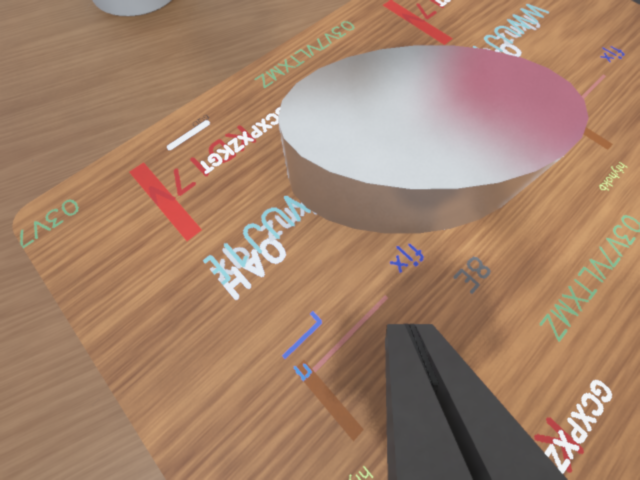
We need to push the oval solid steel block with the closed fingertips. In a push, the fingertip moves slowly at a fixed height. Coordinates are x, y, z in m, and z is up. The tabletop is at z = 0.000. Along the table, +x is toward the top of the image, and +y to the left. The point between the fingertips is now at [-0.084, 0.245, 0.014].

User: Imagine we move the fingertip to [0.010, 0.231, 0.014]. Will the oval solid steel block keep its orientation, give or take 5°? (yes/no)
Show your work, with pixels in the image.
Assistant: The push goes from [407, 329] to [414, 138].
In the image, it goes mostly up.
The center of mass is at [417, 143]. Projected to the push's height, it's at [412, 153].
The push's line passes through the center of mass.
Pushing up, through the center of mass, slides it with almost no turn.
Answer: yes
